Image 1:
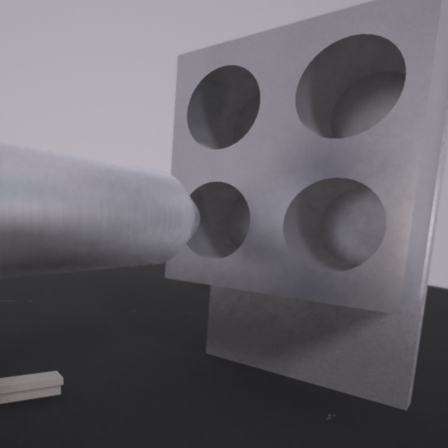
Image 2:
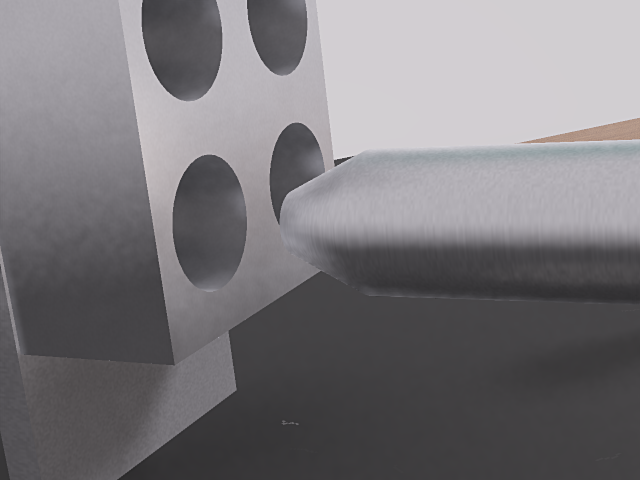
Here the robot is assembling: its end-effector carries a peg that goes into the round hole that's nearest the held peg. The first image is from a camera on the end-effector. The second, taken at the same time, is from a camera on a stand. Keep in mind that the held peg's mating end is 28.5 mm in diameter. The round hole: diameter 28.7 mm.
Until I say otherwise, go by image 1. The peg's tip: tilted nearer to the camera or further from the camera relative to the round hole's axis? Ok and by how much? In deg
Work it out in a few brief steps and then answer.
Tip at (182,219)
50 mm back along its center line: (71,215)
If it were straight, that would be at (71,214)
The difference has a component of 0.2 px further from the camera
At about 2.67 px/mm, that's 0.2 / 2.67 = 0.1 mm
Its tail end leans asin(0.1 / 50) = 0° that way
Answer: 0°

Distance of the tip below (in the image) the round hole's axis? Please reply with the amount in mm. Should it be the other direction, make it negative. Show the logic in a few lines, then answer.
Tip at (182,219), round hole at (213,220)
Gap along the axis ≈ 20.0 mm
Pushed straight in, it lands at (212,220)
Its miss has a component of 0.2 px toward the top of the picture
Scale that way ≈ 2.72 px/mm
Offset = 0.2 / 2.72 = 0.1 mm
Answer: -0.1

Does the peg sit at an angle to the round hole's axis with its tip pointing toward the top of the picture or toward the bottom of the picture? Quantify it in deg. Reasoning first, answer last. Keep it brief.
Tip at (182,219)
50 mm back along its center line: (71,215)
If it were straight, that would be at (71,214)
The difference has a component of 0.2 px toward the bottom of the picture
At about 4.05 px/mm, that's 0.2 / 4.05 = 0.0 mm
Its tail end leans asin(0.0 / 50) = 0° that way
Answer: 0°
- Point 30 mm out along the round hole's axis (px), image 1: (165,218)
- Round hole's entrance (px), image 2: (211,223)
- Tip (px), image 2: (295,222)
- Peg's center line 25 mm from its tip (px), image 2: (410,222)
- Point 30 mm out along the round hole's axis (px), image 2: (340,222)
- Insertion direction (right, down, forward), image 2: [-0.89, -0.01, 0.45]
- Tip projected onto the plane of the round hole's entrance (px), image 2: (211,222)
